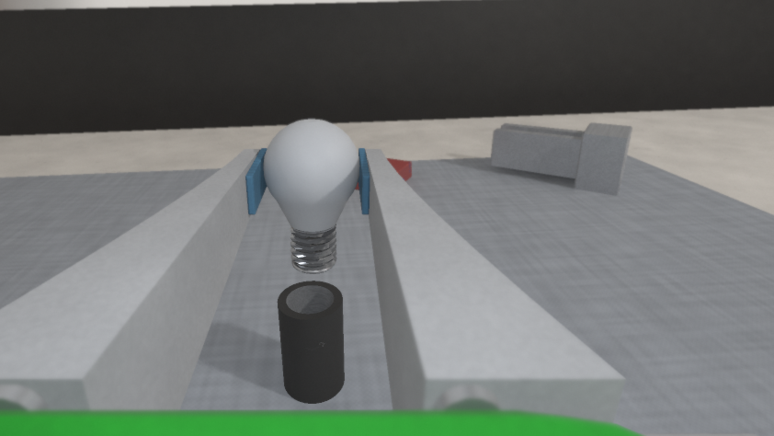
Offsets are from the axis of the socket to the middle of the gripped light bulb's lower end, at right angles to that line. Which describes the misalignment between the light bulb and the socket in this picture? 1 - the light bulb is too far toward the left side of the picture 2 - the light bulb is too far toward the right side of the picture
2

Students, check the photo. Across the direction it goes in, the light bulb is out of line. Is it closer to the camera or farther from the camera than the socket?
Farther

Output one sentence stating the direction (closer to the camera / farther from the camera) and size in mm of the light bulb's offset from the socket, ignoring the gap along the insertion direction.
The light bulb is 3.1 mm farther from the camera.

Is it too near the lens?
No
